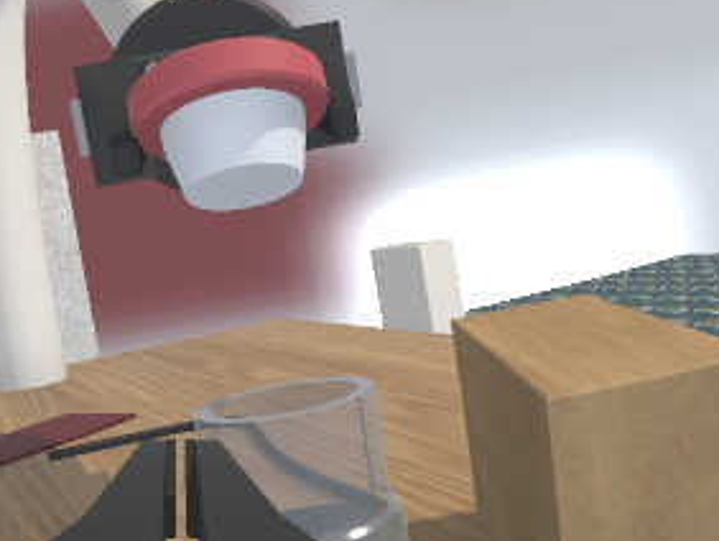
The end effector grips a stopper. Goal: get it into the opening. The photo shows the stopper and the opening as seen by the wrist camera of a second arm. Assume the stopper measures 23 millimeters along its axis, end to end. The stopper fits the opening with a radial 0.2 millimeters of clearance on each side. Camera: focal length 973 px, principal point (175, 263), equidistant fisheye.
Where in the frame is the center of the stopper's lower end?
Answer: (244, 187)

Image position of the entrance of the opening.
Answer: (283, 398)

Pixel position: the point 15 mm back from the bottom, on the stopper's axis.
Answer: (231, 120)

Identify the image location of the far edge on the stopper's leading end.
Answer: (248, 207)

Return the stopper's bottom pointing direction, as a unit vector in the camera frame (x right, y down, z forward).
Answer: [0.15, 0.94, -0.29]

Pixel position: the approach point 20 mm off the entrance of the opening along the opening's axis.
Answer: (265, 299)

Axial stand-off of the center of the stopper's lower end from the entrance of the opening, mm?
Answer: 42.1 mm

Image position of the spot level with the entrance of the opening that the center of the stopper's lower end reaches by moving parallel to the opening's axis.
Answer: (282, 395)

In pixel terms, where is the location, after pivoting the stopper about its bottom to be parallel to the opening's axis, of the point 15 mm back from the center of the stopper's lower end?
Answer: (231, 114)

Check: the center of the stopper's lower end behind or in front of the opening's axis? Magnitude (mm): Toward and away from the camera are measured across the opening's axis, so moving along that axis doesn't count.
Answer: Can't tell exactly from this view: somewhere between 0.0 mm and 12.0 mm behind. A closer look or another angle would help.

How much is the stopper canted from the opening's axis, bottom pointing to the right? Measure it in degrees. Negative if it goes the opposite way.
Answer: 0.3

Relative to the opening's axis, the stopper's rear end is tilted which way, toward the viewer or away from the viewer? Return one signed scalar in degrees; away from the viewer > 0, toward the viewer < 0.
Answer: 18.7

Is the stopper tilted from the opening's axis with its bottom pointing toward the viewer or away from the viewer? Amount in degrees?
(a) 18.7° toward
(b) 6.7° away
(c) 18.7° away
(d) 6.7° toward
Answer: a

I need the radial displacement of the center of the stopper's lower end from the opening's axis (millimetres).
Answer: 4.1
